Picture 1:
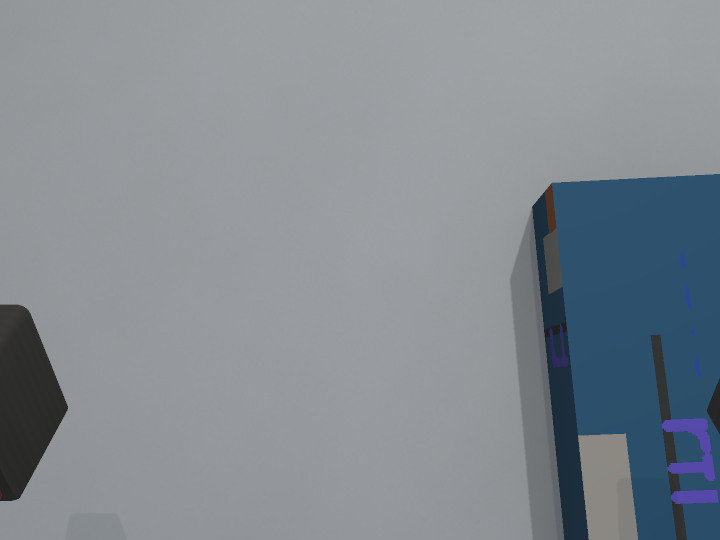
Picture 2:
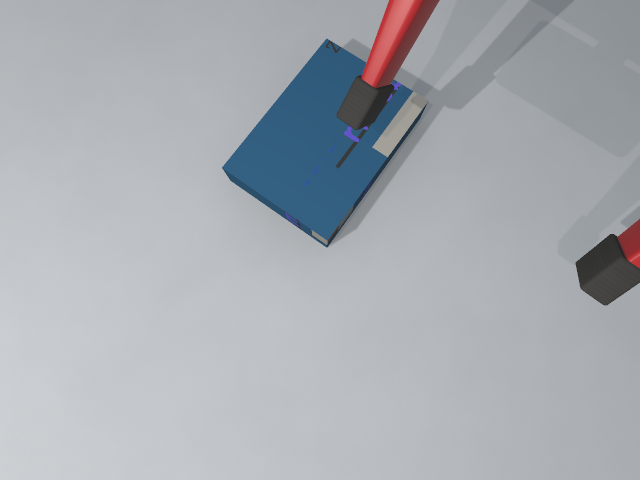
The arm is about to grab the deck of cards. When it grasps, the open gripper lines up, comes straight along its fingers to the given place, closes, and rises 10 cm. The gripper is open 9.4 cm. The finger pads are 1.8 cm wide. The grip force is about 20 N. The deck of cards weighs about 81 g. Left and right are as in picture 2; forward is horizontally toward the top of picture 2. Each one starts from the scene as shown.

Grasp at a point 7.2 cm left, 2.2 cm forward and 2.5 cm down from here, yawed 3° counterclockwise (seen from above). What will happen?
The fingers miss it, and close on air.

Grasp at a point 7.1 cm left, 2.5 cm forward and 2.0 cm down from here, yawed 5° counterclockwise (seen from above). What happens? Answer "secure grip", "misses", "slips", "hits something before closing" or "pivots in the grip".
misses

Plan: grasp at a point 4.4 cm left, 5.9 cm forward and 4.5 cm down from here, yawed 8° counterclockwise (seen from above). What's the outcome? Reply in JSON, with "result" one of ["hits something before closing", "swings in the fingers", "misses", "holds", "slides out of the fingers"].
{"result": "holds"}

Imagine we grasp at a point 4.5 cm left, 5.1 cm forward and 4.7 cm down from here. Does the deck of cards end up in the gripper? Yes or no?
Yes

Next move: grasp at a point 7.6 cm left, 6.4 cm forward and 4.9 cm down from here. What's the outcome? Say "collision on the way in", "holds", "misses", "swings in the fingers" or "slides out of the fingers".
collision on the way in

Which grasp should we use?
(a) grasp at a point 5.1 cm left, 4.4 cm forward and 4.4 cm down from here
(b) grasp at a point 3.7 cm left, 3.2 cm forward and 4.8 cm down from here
(a)

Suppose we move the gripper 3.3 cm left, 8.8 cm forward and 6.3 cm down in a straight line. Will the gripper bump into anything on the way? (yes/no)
yes
